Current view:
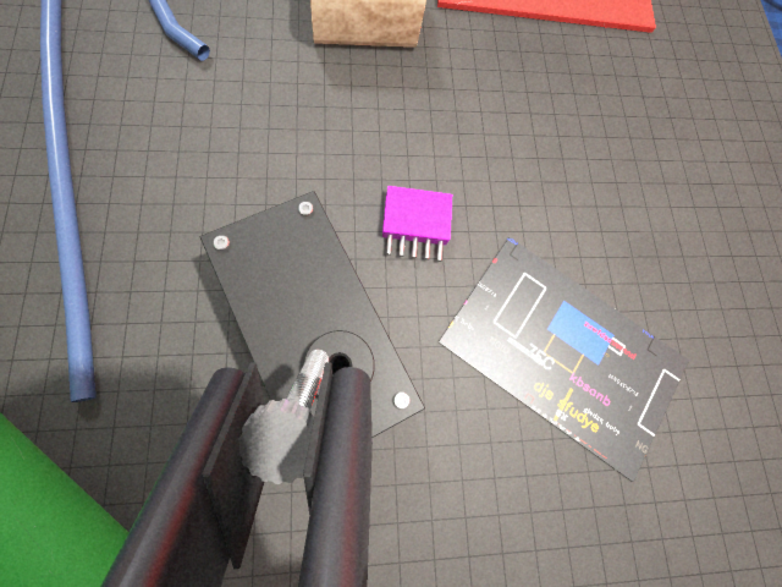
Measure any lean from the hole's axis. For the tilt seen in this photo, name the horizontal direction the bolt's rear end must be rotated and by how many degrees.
Right, 5°
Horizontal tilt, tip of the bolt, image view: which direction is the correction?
Left
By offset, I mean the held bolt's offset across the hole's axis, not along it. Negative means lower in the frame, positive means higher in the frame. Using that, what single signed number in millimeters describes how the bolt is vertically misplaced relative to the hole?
-0.8 mm
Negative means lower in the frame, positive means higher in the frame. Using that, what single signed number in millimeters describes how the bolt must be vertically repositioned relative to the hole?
+0.8 mm
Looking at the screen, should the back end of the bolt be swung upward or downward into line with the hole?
upward
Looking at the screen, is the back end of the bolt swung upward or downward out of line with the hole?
downward
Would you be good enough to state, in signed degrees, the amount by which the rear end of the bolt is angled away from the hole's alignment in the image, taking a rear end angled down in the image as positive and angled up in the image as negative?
+26°
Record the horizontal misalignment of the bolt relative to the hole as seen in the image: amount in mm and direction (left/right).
4.6 mm left
